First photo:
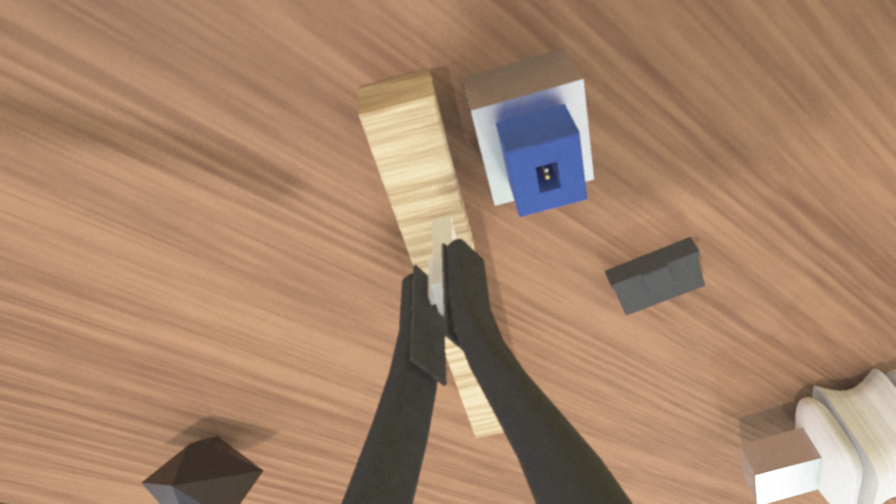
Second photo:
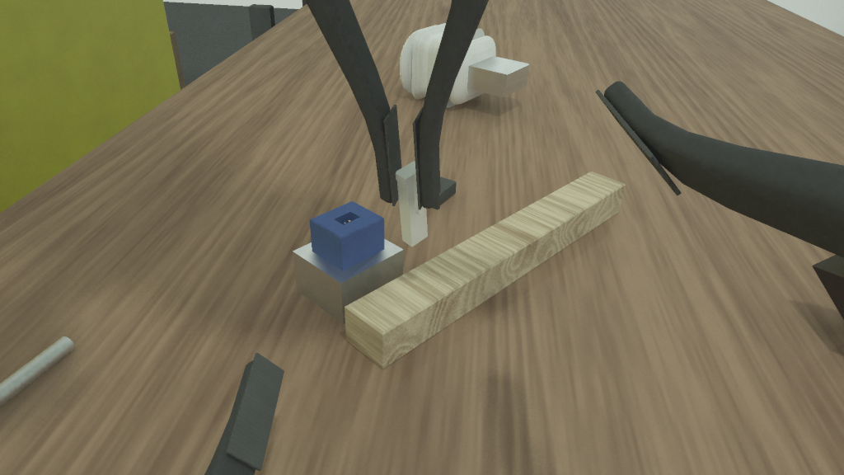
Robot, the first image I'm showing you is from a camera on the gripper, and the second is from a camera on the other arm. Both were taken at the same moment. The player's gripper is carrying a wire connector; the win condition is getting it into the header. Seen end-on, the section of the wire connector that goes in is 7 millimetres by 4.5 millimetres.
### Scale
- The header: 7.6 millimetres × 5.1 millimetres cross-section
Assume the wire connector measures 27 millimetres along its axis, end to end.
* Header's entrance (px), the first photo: (548, 177)
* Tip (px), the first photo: (444, 229)
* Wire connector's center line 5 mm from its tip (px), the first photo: (445, 240)
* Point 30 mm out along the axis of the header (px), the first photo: (584, 266)
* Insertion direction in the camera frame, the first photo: [-0.11, -0.66, 0.74]
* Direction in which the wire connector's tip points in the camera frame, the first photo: [-0.03, -0.55, 0.84]
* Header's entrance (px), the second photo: (347, 218)
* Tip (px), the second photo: (415, 239)
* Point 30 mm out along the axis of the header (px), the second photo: (343, 135)
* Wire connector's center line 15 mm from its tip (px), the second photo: (412, 202)
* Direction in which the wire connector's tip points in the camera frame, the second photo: [0.05, 0.76, 0.65]
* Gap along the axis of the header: 0.8 mm
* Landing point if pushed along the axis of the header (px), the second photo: (415, 241)
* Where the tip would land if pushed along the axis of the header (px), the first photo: (444, 227)

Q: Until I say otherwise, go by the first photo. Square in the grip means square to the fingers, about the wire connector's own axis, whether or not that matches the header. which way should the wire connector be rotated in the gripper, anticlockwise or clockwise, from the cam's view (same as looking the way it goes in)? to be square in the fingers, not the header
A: anticlockwise

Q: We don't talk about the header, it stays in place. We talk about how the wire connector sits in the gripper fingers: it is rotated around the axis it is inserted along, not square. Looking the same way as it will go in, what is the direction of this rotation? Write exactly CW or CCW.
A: CW

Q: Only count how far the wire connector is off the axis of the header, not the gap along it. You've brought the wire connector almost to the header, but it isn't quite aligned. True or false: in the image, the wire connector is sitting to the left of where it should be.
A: True

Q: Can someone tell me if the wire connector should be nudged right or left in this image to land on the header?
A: It should be nudged right.

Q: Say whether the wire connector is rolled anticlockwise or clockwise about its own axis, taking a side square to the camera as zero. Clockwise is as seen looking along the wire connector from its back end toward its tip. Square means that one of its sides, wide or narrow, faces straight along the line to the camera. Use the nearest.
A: Anticlockwise

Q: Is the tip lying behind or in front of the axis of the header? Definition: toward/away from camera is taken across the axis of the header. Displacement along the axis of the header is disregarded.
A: Behind

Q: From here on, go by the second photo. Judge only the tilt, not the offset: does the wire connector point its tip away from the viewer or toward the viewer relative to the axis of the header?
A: Away

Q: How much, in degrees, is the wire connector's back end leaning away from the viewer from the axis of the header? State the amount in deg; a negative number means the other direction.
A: -8
